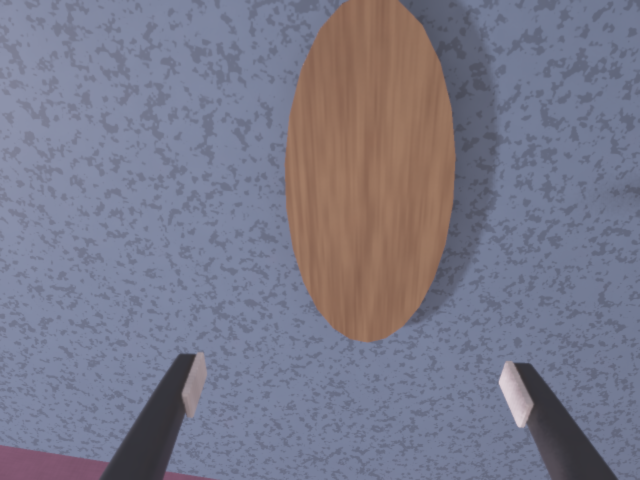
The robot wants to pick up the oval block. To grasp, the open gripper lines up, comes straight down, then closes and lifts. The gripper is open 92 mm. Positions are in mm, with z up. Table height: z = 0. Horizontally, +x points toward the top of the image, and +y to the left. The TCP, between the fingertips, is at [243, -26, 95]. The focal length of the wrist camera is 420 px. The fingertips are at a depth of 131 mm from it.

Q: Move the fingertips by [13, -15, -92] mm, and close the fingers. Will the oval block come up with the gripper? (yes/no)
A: yes
